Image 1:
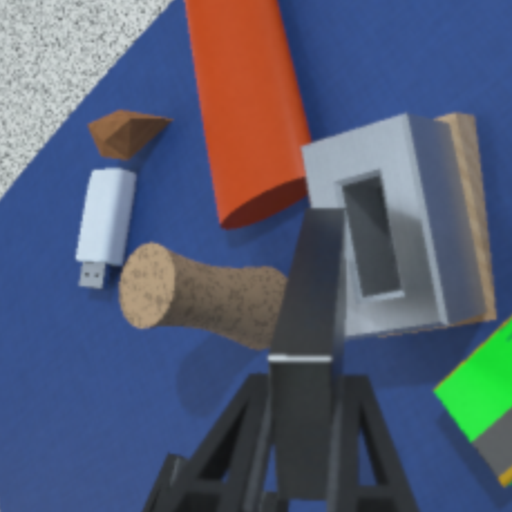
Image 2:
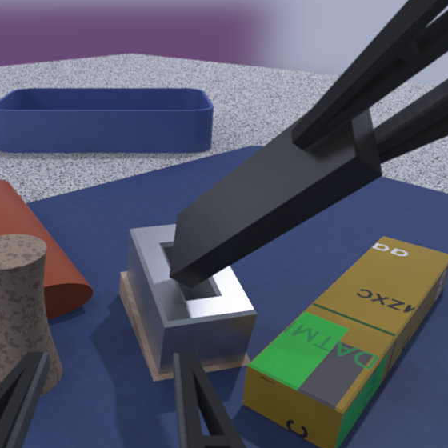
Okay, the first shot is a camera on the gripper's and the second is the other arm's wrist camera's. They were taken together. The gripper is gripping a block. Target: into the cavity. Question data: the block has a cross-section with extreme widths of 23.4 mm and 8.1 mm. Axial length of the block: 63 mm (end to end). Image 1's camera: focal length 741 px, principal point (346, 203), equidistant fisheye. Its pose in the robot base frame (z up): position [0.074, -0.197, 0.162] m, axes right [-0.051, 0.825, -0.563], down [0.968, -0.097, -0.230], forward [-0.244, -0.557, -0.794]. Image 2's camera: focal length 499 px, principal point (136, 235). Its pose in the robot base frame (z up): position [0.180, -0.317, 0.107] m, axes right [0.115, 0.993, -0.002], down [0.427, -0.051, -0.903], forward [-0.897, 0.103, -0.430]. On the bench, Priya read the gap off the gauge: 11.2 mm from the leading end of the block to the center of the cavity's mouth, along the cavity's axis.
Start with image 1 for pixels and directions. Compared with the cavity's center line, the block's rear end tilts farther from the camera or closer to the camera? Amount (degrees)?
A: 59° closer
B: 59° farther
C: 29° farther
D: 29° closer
D
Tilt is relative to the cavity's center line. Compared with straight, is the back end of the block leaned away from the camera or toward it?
Toward the camera
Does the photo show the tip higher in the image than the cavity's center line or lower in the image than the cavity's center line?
lower
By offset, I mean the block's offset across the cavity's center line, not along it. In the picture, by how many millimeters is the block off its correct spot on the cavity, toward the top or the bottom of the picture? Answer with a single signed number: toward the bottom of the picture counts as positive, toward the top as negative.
+4.1 mm
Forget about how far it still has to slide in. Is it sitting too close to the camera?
No
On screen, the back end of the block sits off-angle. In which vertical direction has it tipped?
Down
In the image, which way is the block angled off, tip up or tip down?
Tip up
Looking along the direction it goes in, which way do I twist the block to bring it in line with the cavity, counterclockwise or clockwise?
Twist it 17° counterclockwise.
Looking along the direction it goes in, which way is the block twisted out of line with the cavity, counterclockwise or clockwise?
It's twisted 17° clockwise out of line.
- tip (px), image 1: (326, 260)
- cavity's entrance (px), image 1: (368, 237)
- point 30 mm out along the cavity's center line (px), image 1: (285, 243)
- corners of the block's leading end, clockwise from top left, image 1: (306, 207), (345, 207), (346, 311), (308, 311)
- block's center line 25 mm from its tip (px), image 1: (319, 312)
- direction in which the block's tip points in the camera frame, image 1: [0.03, -0.30, 0.96]
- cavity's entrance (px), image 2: (189, 267)
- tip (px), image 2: (183, 250)
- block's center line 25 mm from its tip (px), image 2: (240, 211)
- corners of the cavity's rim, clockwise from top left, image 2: (163, 244), (191, 241), (217, 293), (186, 298)
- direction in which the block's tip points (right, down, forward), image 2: [-0.54, 0.44, 0.72]
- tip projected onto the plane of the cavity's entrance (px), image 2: (179, 277)
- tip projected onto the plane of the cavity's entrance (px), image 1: (354, 257)
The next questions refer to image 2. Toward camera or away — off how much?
5.1 mm toward the camera.
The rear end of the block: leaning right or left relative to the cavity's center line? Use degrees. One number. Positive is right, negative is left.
32
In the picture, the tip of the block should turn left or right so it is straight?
right
